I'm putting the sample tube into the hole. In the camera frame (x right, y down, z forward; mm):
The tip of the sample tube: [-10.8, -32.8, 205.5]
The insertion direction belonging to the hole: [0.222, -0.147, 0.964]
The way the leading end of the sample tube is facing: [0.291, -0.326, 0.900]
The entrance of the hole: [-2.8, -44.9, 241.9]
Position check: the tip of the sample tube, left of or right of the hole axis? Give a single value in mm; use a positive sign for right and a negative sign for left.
0.5

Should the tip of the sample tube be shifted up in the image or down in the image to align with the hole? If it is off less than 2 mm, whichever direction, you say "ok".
up

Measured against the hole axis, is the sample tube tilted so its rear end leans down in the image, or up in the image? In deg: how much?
down, 10.8°

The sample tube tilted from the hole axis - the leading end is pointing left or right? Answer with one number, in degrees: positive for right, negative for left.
4.3
